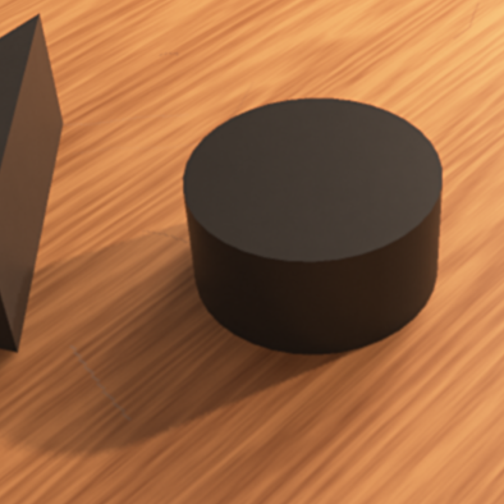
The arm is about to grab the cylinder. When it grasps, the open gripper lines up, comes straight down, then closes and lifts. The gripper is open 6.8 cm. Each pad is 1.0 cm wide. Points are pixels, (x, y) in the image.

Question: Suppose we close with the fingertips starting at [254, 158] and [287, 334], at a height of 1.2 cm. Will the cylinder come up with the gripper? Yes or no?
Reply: Yes
